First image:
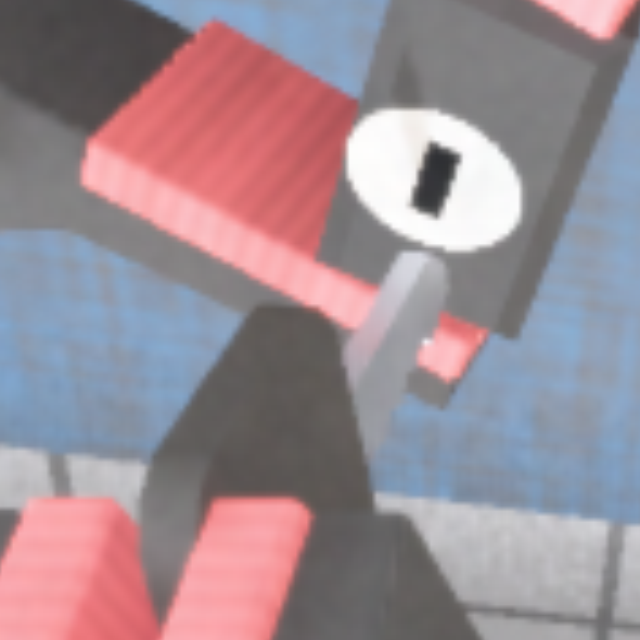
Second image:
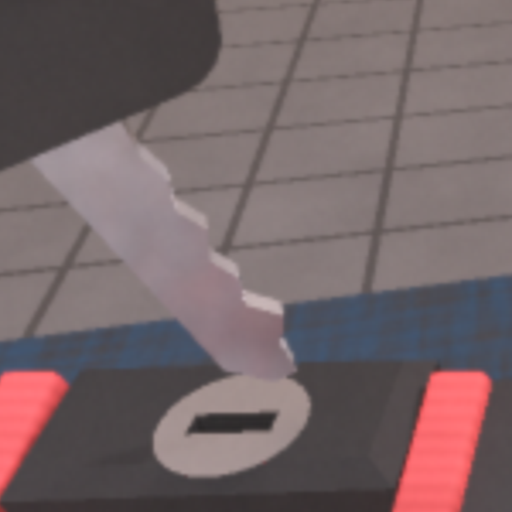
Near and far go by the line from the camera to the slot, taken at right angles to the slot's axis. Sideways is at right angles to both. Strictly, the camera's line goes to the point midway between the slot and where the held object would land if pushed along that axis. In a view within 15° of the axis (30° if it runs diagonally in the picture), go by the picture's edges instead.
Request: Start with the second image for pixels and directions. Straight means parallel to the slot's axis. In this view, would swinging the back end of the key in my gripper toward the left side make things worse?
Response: Yes
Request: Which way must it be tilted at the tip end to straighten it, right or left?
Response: left
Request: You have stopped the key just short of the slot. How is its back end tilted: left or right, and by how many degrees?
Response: Left, 10°
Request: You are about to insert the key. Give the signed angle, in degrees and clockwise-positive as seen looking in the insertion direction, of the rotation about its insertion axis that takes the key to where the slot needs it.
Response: +24°
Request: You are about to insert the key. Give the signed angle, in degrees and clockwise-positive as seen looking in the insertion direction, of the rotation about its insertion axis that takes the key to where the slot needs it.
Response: +24°
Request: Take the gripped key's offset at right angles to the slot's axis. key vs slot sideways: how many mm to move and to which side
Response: 5.7 mm, left
